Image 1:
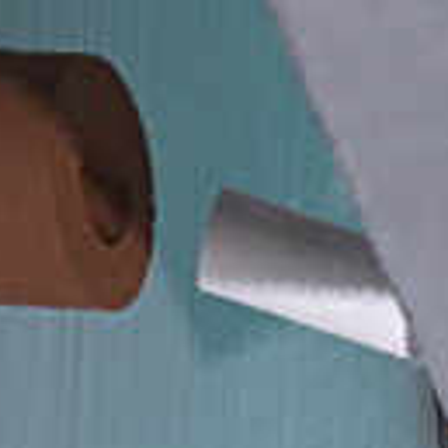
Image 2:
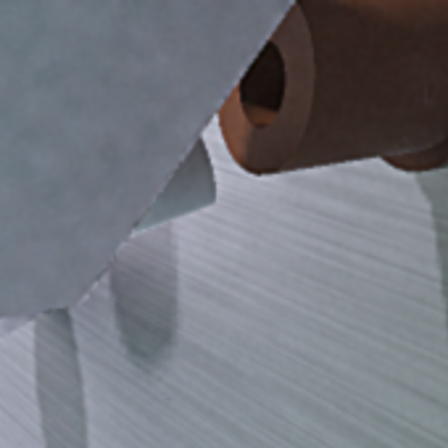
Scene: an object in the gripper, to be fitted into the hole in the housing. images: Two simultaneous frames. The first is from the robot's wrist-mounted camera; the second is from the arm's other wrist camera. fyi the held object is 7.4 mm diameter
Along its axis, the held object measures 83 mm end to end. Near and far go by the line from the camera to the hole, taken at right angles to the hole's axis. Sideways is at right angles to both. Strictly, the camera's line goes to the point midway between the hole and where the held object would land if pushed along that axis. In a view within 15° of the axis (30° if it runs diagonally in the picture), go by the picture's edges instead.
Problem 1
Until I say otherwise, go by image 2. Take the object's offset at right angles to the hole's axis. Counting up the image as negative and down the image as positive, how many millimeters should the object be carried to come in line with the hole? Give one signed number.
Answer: -6.5 mm
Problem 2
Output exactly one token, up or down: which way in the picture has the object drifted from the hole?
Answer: down
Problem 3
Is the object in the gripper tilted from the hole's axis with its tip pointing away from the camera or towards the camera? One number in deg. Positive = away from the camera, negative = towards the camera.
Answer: -16
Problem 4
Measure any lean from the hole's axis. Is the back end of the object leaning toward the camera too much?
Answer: No
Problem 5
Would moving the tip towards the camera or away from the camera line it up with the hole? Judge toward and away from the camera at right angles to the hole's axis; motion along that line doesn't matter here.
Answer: towards
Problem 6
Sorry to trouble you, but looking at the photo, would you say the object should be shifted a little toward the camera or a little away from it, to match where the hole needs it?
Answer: toward
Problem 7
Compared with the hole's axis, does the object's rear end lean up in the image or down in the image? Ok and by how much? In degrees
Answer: 13° down
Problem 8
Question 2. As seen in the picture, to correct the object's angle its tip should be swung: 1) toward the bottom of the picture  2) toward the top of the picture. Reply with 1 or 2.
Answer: 1
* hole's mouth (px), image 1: (106, 186)
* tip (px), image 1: (212, 237)
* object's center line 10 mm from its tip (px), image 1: (350, 285)
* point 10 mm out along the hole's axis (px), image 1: (251, 193)
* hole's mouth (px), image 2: (261, 84)
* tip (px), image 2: (202, 167)
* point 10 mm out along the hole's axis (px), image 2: (162, 99)
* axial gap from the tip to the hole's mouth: 4.8 mm
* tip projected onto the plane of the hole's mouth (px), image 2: (248, 160)
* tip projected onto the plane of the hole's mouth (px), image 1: (147, 233)
